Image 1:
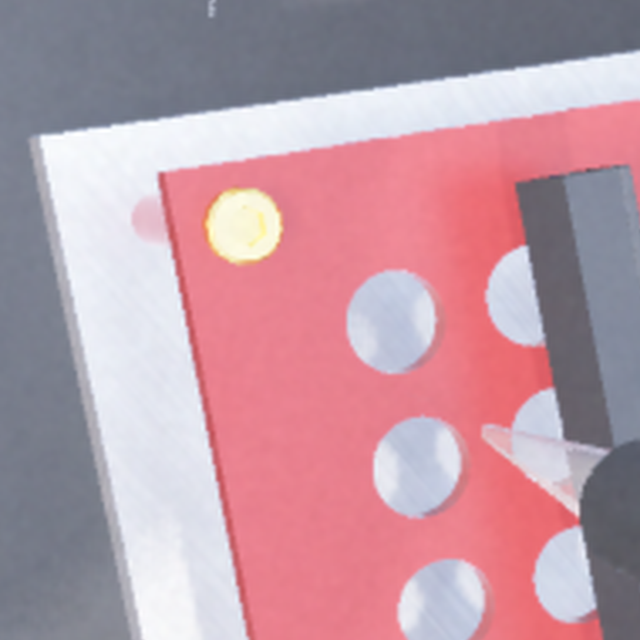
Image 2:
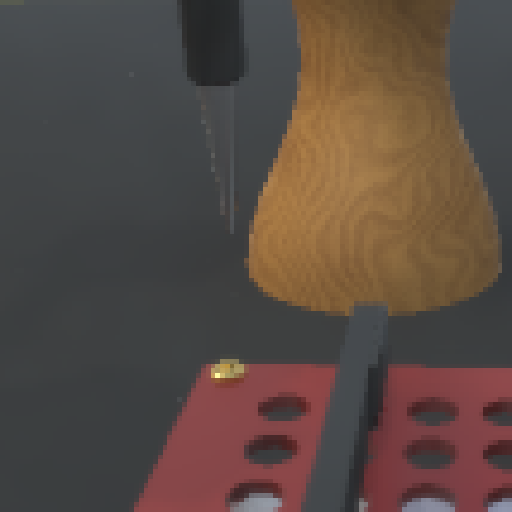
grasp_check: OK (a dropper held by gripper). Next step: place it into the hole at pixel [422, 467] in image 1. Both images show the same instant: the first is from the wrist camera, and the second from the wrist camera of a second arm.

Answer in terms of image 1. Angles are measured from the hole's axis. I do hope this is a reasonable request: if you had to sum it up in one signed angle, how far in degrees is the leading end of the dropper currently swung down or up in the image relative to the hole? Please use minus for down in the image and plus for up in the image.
+5°
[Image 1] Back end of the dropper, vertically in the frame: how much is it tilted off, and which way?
5°, down
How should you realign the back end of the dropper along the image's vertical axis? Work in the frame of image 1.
Tilt it up
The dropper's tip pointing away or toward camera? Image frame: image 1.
toward
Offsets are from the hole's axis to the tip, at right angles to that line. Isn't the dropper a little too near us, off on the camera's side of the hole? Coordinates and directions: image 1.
Yes
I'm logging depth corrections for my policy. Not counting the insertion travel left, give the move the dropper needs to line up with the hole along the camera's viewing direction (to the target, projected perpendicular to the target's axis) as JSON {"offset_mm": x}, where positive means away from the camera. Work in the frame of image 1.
{"offset_mm": 9.3}
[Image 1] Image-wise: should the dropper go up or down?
Down
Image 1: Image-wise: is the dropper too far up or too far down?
Too far up
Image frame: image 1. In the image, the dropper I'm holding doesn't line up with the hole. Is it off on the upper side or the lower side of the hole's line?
upper
